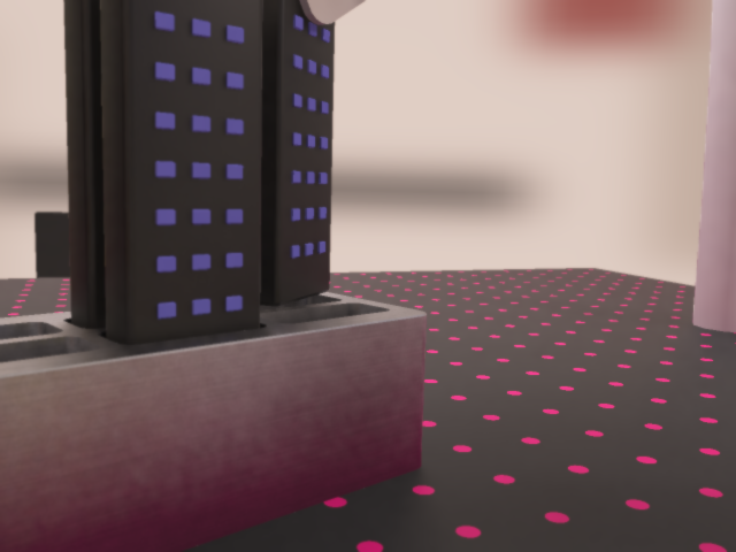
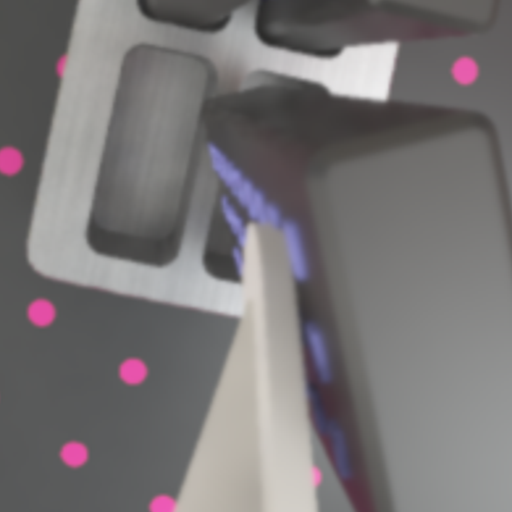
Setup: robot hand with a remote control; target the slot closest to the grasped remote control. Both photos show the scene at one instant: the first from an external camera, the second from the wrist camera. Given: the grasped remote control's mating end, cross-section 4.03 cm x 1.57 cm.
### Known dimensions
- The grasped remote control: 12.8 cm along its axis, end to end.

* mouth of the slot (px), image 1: (279, 302)
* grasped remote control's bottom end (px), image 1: (286, 297)
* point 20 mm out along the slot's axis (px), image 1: (280, 244)
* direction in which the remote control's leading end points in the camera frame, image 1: [-0.03, 0.99, 0.12]
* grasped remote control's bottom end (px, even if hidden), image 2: (258, 187)
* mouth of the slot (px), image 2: (268, 181)
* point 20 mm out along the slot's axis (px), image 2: (282, 193)
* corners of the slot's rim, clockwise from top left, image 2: (244, 65), (337, 86), (290, 294), (197, 275)
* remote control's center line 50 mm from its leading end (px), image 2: (297, 225)
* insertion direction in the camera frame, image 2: [-0.04, -0.03, 1.00]
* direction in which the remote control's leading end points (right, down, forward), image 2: [-0.04, -0.03, 1.00]
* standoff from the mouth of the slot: 1.8 mm
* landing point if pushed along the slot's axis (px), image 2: (257, 186)
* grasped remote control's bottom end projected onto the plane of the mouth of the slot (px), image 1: (286, 302)

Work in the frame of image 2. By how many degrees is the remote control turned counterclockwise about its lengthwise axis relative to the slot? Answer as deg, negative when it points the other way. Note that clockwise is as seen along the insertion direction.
+26

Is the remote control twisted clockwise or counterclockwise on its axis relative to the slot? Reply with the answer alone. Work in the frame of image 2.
counterclockwise

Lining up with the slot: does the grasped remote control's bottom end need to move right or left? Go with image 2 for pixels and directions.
right

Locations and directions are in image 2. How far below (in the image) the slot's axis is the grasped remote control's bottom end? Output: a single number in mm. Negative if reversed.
+1.1

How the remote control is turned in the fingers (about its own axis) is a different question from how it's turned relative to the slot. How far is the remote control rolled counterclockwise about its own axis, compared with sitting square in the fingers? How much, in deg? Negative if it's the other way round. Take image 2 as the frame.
+13

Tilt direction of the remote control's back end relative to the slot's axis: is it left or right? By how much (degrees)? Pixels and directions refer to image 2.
0 degrees
